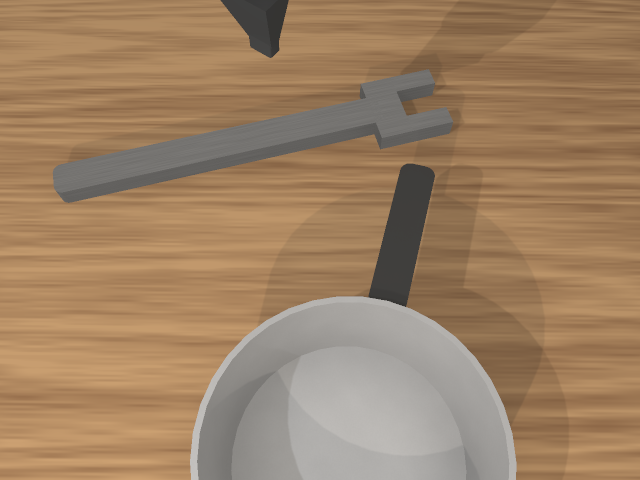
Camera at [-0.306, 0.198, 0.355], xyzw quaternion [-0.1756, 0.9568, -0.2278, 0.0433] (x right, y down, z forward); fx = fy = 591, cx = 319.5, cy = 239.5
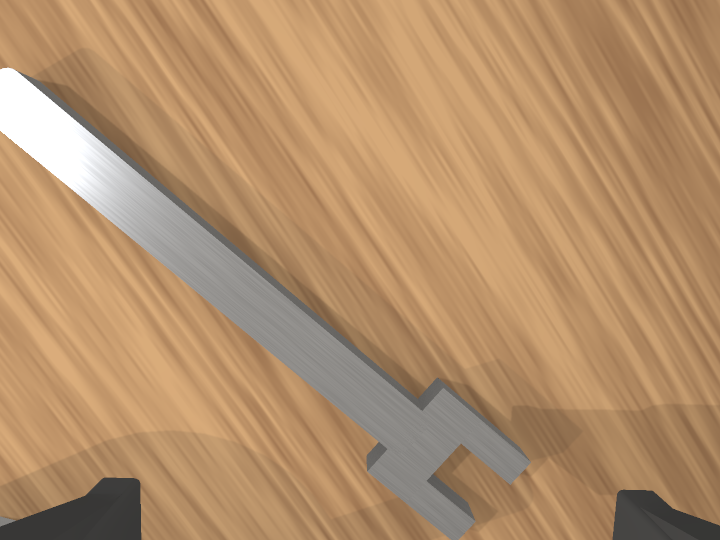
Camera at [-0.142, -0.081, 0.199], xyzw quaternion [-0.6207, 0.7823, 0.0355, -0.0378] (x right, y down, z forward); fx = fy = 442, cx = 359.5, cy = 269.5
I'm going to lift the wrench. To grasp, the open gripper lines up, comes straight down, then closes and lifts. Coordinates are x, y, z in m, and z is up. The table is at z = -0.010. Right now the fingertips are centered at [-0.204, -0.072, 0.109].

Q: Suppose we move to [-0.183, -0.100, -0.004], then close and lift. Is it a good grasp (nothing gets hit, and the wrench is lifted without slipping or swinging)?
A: No.

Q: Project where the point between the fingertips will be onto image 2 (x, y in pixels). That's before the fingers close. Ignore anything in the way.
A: [413, 301]

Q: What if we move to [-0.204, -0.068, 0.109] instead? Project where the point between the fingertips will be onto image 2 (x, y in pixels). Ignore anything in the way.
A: [362, 520]

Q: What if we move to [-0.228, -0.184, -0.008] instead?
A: [603, 349]

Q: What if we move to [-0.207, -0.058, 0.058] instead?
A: [331, 433]

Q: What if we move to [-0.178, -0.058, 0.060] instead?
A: [309, 352]

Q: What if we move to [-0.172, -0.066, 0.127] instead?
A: [309, 418]

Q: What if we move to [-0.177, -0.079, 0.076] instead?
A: [375, 347]
